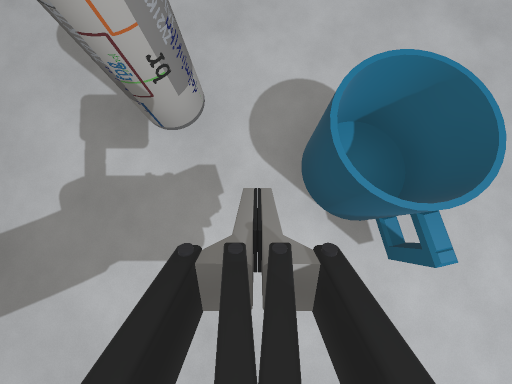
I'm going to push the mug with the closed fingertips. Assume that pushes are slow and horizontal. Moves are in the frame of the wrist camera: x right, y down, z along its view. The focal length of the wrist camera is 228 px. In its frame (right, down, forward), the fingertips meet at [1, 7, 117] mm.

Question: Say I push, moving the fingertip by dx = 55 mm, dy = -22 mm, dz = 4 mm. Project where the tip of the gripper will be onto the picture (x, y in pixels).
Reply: [361, 163]

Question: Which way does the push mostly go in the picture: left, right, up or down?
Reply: right

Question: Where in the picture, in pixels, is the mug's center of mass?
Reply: [374, 163]

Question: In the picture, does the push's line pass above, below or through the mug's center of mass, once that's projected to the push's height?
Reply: Through it

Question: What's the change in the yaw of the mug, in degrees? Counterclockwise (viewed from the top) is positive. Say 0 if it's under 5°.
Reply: 0

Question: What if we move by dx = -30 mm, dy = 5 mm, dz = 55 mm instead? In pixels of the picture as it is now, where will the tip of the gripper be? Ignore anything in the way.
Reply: [217, 208]

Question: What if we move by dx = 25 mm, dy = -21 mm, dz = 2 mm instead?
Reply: [304, 166]

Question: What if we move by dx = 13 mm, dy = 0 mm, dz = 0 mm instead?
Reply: [281, 206]

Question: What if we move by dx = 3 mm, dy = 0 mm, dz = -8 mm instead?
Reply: [263, 207]
